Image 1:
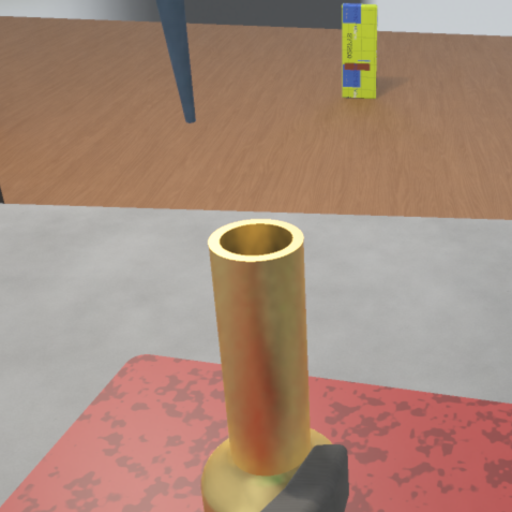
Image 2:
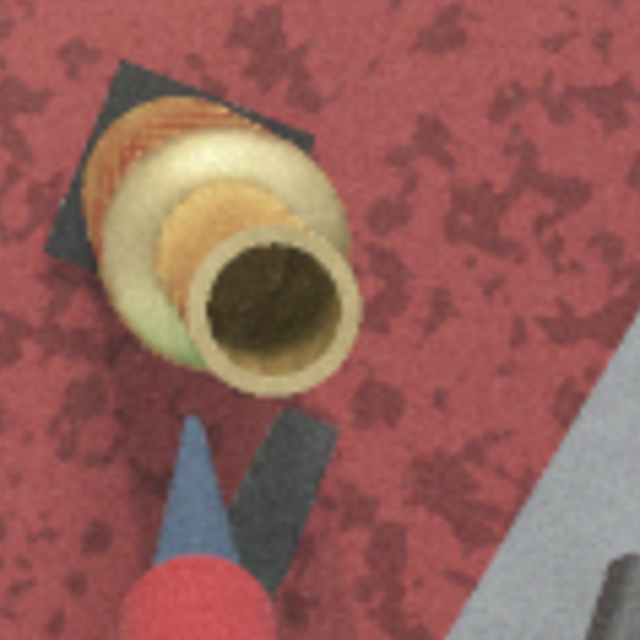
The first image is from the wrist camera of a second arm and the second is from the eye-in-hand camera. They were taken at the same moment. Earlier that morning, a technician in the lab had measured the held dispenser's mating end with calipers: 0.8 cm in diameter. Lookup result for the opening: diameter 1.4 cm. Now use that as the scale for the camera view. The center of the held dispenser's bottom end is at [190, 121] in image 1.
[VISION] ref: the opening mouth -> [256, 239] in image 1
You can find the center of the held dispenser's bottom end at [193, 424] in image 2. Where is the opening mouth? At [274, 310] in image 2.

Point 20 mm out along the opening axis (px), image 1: [249, 139]
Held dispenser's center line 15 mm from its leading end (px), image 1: [174, 27]
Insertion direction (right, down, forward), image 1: [-0.04, 0.88, 0.47]
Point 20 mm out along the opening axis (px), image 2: [295, 337]
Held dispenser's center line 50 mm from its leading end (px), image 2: [197, 615]
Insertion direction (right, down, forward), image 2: [-0.03, -0.01, 1.00]
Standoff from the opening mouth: 26 mm
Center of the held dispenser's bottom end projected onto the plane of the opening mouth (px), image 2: [175, 380]
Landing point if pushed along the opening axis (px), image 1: [206, 263]
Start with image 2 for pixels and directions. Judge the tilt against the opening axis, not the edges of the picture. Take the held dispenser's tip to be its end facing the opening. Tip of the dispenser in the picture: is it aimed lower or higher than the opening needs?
higher
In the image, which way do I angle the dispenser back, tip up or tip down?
Tip down
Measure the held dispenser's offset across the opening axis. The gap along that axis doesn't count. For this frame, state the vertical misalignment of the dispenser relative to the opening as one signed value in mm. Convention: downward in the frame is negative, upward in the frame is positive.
-7 mm
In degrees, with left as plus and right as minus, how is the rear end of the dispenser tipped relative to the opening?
+4°
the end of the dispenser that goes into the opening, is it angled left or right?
right
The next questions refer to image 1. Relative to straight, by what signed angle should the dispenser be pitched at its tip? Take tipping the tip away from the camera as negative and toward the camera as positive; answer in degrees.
+6°
